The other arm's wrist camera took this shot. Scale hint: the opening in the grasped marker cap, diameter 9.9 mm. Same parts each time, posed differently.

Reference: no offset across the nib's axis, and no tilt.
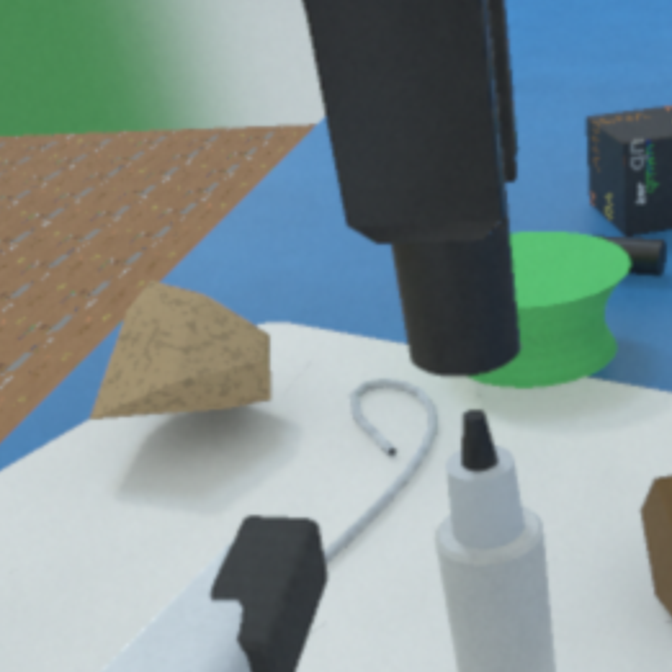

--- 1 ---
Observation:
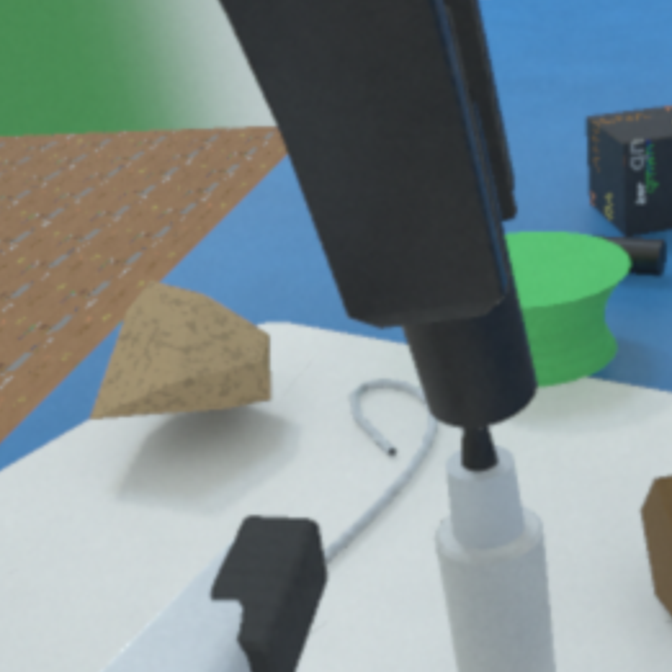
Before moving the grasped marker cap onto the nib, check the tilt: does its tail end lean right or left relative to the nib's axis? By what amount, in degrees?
Left, 7 degrees

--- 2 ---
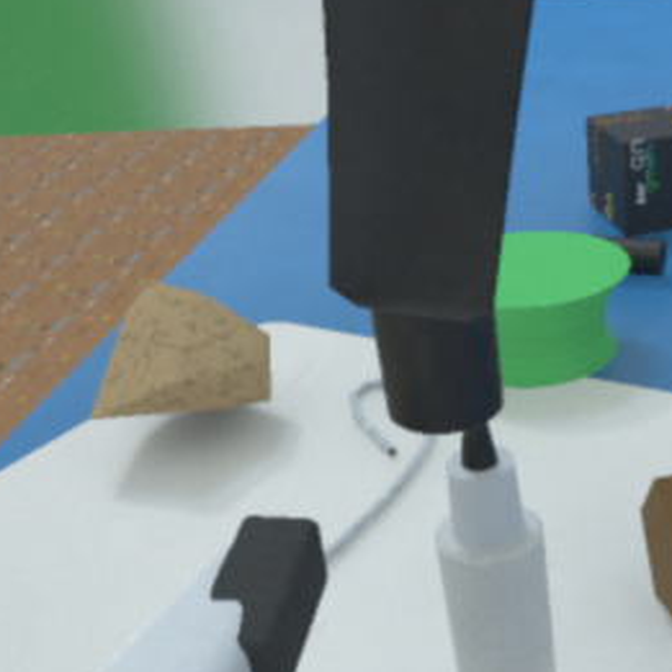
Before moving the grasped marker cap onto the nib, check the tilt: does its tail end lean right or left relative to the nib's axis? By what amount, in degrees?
Right, 1 degree

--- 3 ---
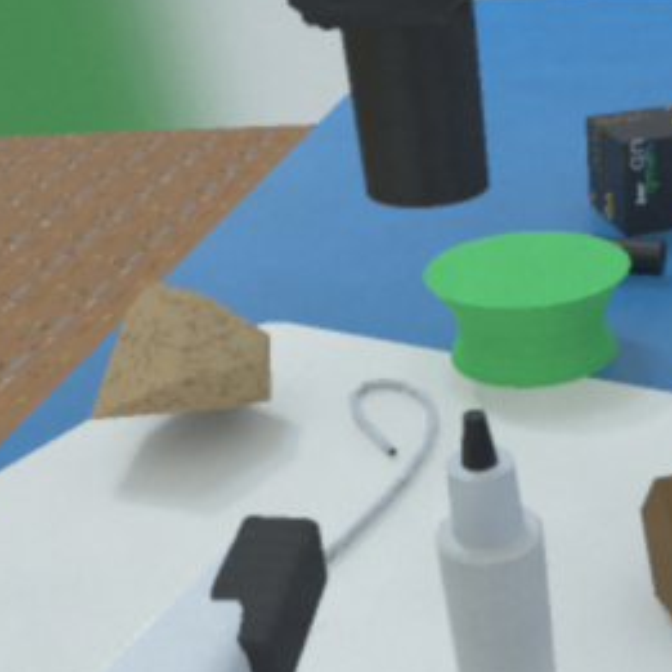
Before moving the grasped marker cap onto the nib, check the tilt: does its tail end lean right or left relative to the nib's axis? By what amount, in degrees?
Right, 1 degree

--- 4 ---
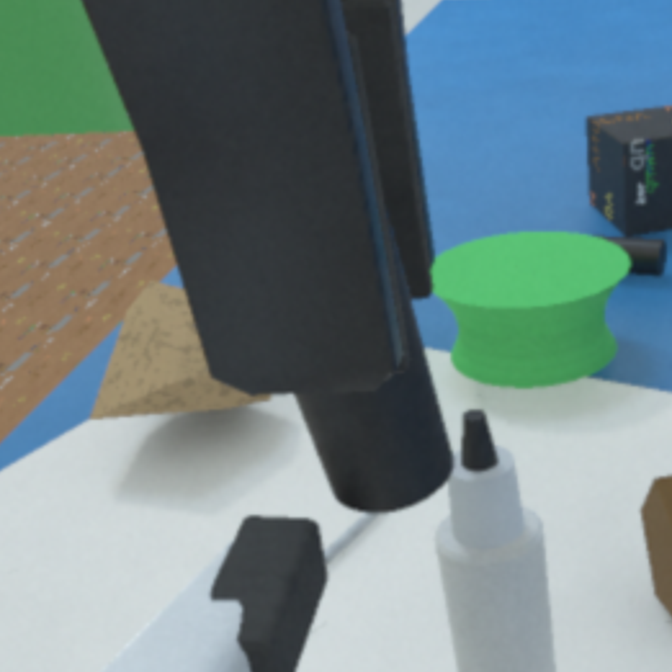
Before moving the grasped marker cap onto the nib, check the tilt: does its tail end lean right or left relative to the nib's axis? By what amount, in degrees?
Left, 6 degrees

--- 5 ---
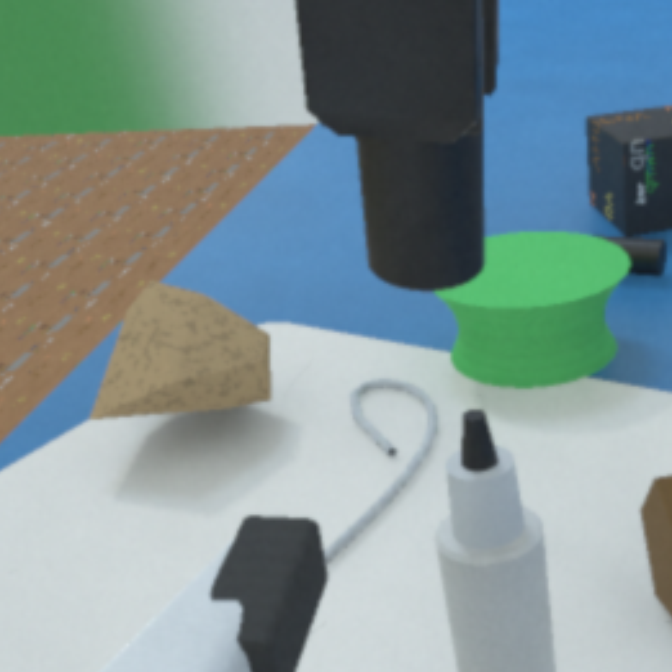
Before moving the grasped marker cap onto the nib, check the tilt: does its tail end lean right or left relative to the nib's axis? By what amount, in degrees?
Right, 5 degrees

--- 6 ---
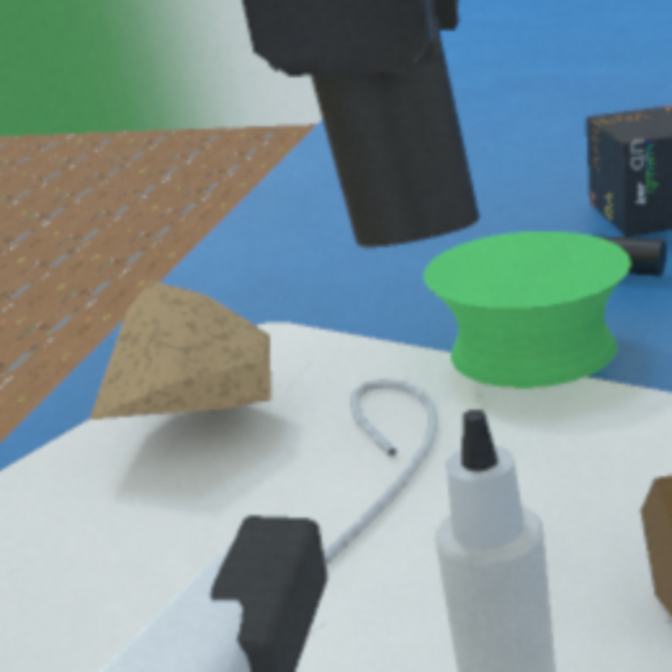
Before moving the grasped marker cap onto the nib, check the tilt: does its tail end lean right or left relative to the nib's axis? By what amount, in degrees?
Left, 6 degrees

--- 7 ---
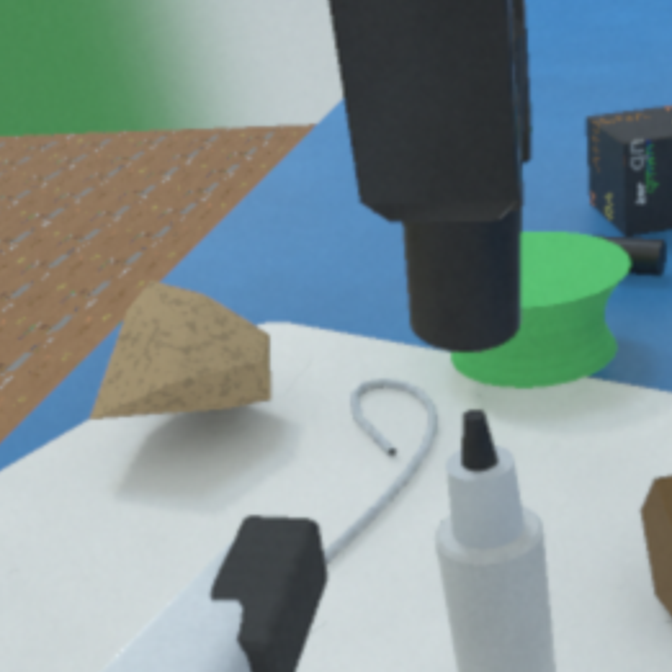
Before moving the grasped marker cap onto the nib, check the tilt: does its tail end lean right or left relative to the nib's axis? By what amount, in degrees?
Right, 5 degrees
